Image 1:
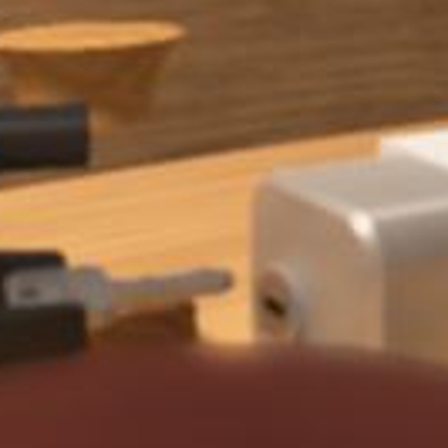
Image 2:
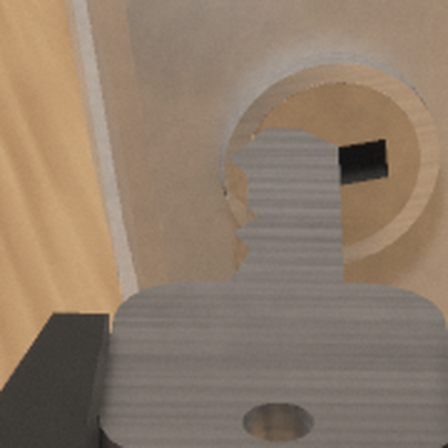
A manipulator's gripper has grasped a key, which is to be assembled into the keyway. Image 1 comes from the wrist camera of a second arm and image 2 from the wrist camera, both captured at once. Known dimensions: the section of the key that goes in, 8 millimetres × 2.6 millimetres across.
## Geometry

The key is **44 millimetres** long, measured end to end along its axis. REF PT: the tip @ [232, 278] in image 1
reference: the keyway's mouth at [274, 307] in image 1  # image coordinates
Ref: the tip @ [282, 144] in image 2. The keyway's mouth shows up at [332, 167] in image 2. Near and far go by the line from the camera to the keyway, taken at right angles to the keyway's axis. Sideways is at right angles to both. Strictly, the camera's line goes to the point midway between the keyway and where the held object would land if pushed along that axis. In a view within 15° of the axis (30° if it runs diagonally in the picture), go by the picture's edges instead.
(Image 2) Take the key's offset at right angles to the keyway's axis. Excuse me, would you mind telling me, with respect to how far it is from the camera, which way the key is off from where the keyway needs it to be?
Too near the camera
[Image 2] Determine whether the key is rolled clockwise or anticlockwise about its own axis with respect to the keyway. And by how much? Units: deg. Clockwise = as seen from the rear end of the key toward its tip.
7° clockwise
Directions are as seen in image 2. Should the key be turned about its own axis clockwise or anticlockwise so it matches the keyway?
anticlockwise
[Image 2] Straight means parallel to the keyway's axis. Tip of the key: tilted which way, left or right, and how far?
10° to the right
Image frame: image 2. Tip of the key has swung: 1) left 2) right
2
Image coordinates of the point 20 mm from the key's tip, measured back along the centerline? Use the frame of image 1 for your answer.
[132, 290]
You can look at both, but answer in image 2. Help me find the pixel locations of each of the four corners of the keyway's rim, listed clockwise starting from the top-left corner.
[275, 157], [385, 138], [388, 176], [279, 195]
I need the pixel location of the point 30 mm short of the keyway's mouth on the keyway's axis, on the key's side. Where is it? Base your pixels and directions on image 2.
[420, 357]
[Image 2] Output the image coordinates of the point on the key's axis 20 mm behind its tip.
[280, 276]
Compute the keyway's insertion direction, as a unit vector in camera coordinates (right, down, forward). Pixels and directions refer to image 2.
[-0.16, -0.52, 0.84]
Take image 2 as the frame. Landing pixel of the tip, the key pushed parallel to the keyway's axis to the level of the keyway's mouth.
[267, 108]
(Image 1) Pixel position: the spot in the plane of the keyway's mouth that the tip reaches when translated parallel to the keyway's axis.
[263, 272]
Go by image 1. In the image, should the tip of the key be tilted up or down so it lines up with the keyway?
up
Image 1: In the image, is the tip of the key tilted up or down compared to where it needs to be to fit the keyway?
down
